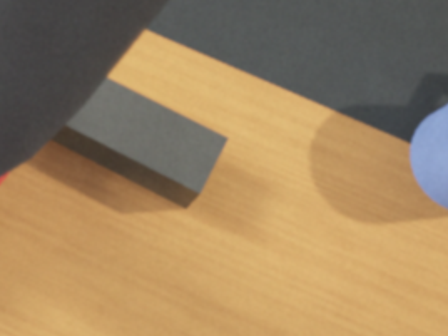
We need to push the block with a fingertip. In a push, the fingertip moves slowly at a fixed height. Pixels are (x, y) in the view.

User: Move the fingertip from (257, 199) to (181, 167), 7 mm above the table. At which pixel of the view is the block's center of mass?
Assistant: (126, 135)

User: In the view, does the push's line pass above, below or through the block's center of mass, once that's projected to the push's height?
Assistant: Through it

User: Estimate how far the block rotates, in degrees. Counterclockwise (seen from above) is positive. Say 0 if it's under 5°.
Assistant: 0
